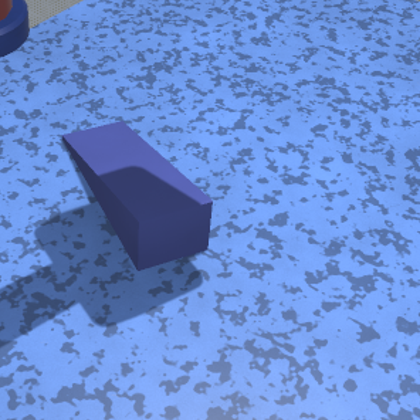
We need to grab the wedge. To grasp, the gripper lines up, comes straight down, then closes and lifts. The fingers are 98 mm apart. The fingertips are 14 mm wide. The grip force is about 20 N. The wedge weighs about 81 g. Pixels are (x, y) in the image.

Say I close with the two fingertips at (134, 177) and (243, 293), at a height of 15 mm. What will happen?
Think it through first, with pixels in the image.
Way in: a finger hits the wedge at (127, 171).
Answer: A finger hits the wedge on the way in.
